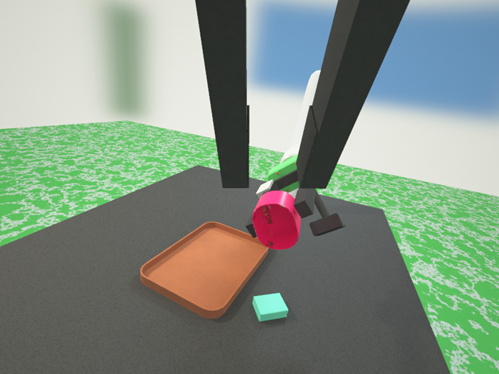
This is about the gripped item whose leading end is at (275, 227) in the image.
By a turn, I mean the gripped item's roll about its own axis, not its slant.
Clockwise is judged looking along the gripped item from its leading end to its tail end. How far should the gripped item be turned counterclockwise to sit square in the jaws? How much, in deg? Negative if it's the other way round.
17.8
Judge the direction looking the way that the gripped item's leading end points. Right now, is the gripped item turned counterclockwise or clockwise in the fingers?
Counterclockwise
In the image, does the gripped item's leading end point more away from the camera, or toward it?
Toward
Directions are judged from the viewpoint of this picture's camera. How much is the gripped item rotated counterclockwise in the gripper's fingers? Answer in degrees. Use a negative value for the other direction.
-17.8
